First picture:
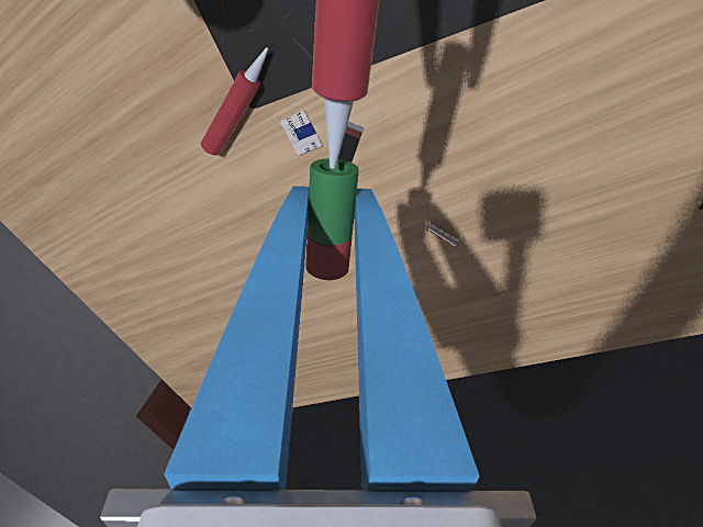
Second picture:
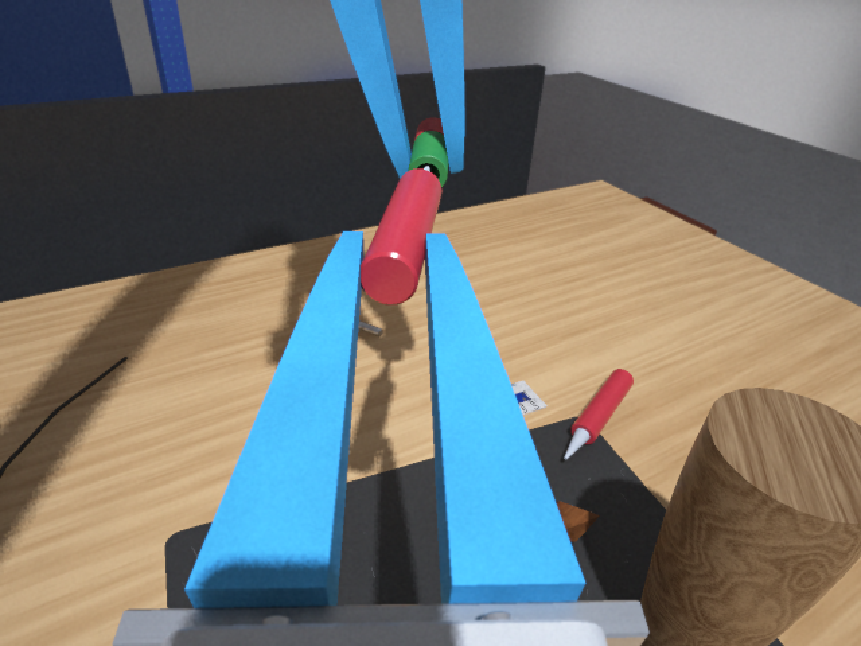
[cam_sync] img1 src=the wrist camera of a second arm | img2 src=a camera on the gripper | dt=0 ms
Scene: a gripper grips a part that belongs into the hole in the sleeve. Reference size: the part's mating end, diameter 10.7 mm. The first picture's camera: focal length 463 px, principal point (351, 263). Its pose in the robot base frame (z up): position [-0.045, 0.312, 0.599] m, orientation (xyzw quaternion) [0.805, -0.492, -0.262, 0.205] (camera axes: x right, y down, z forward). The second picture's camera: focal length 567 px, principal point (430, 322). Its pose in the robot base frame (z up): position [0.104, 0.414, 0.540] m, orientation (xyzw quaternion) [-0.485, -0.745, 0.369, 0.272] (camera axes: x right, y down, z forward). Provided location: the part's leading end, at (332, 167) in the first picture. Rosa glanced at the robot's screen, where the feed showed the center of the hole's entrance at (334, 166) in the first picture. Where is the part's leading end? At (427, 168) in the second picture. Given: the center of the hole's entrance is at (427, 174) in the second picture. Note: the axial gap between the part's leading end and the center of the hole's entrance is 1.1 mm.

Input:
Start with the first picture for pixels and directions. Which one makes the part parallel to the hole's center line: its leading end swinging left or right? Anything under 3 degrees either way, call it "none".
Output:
none
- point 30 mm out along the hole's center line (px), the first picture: (340, 82)
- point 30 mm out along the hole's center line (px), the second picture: (422, 207)
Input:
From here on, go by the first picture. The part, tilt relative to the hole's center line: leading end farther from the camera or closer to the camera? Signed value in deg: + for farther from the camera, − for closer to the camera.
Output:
+7.7
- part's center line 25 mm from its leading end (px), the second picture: (420, 187)
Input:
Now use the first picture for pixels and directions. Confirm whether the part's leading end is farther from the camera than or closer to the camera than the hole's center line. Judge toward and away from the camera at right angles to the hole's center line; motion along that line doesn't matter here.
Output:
closer
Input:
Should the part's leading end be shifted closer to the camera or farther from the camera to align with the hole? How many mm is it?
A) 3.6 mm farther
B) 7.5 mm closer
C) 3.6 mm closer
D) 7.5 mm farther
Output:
A
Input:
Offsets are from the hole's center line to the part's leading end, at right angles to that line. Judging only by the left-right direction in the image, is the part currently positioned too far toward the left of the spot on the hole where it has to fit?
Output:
Yes
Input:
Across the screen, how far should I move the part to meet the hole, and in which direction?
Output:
0.7 mm to the right
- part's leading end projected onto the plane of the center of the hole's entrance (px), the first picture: (332, 170)
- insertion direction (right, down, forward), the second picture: [0.07, -0.65, 0.76]
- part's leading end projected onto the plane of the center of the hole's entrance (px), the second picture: (427, 167)
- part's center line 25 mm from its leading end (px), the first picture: (338, 99)
